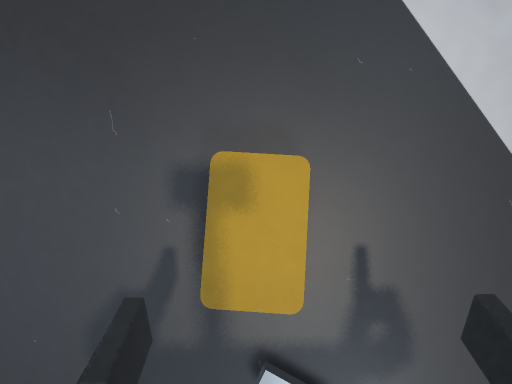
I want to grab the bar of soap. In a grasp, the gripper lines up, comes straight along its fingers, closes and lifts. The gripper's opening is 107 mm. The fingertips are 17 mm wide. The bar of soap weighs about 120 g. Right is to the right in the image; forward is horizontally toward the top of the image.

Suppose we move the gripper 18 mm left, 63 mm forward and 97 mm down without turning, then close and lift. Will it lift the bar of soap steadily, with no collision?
Yes.
